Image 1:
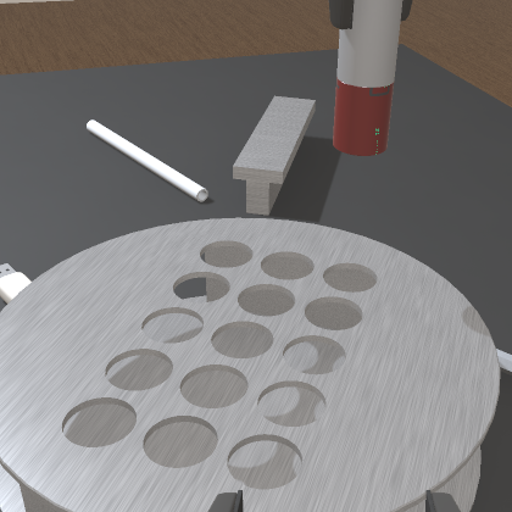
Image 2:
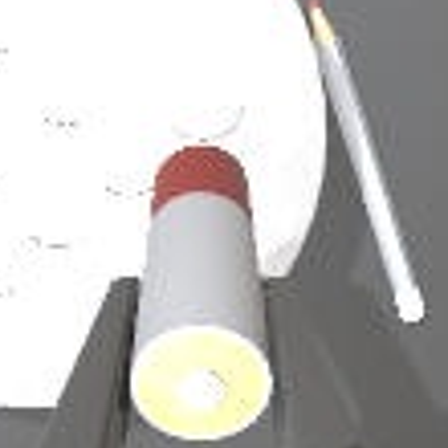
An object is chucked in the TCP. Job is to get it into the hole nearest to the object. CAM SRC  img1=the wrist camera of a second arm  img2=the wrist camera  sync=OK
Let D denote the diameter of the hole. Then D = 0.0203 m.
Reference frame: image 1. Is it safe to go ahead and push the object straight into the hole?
Yes. It's lined up and straight, so guide it straight in.

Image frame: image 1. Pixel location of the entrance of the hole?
(350, 277)

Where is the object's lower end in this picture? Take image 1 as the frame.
(359, 145)

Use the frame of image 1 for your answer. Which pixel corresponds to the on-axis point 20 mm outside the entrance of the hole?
(354, 230)

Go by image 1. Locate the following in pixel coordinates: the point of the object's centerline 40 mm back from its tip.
(370, 22)

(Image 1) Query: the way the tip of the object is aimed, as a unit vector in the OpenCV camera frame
[-0.06, 0.83, 0.56]

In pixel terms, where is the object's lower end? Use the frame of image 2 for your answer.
(200, 187)

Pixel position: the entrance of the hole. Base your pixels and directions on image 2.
(203, 103)

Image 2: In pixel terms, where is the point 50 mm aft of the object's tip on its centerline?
(200, 326)

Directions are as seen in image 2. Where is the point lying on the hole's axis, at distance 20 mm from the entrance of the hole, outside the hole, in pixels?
(203, 130)

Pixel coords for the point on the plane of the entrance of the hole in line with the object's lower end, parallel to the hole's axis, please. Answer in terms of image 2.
(200, 103)

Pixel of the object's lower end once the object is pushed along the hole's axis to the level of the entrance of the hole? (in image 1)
(348, 277)
